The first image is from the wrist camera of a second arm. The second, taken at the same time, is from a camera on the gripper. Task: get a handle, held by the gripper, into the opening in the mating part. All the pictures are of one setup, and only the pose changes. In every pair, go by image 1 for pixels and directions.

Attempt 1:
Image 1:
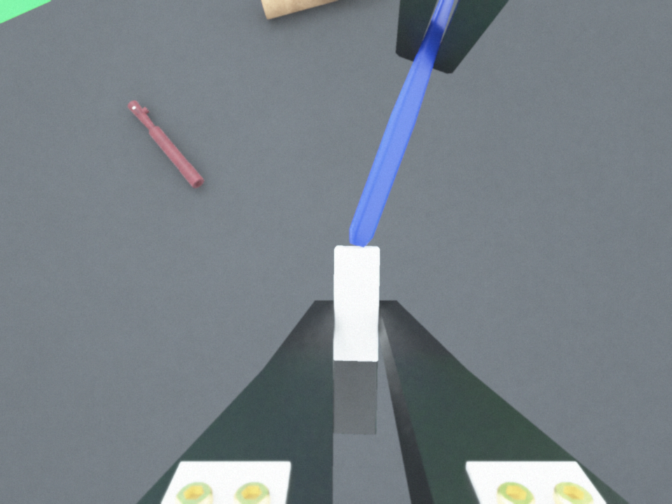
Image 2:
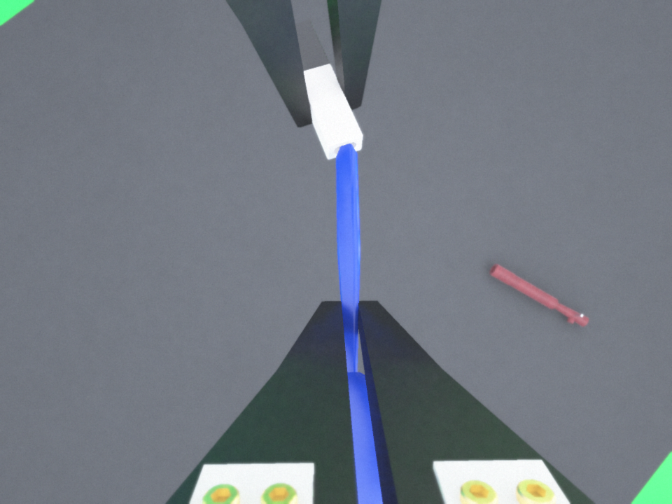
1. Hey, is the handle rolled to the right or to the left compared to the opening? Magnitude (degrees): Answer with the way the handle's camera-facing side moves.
right, 28°
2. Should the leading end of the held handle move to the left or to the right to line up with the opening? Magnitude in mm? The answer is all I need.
right, 0.1 mm
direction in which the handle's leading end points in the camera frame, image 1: [-0.34, 0.94, 0.10]
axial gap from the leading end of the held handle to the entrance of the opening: 0.9 mm

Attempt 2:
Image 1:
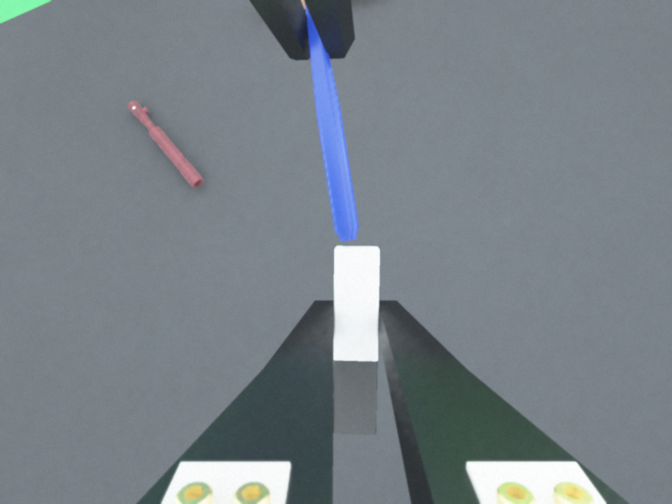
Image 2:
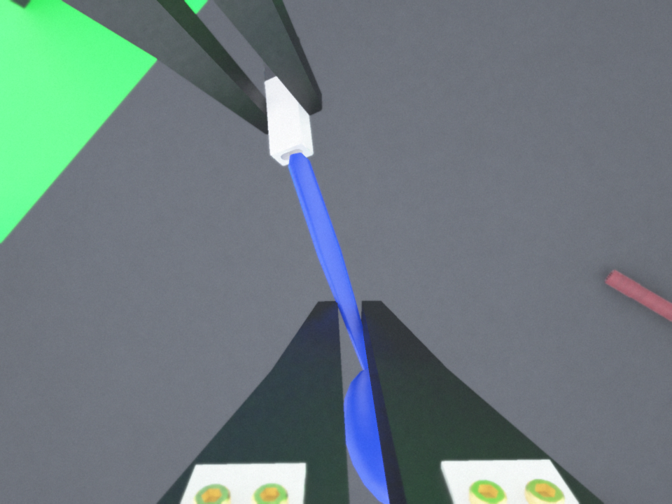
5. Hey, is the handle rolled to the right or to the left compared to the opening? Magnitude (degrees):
left, 31°
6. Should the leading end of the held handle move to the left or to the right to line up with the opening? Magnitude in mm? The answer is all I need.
right, 2.8 mm
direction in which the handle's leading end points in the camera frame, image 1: [0.15, 0.99, -0.01]
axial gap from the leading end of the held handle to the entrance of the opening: 2.5 mm

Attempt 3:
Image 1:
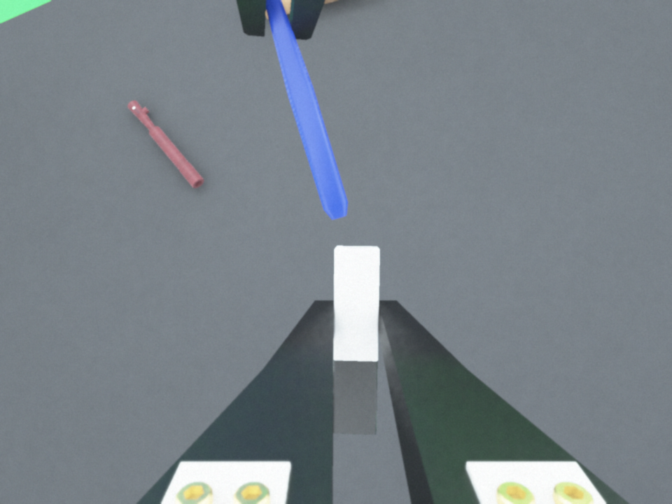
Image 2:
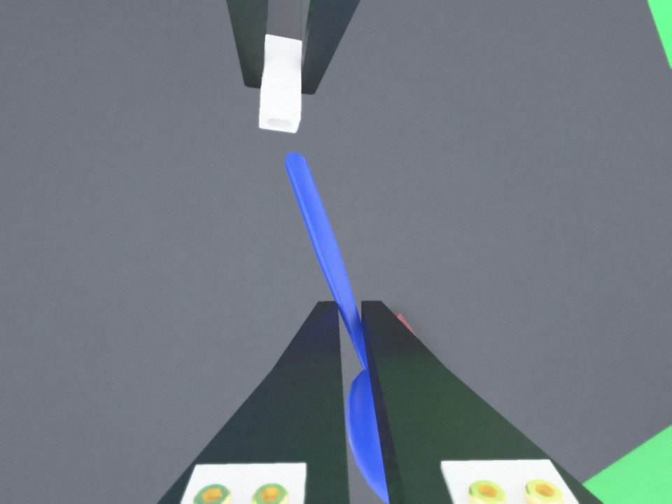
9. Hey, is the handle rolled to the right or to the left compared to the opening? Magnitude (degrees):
left, 2°
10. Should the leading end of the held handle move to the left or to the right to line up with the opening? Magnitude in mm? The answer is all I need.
right, 5.9 mm
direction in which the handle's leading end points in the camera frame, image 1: [0.29, 0.94, 0.17]
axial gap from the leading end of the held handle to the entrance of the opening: 9.6 mm
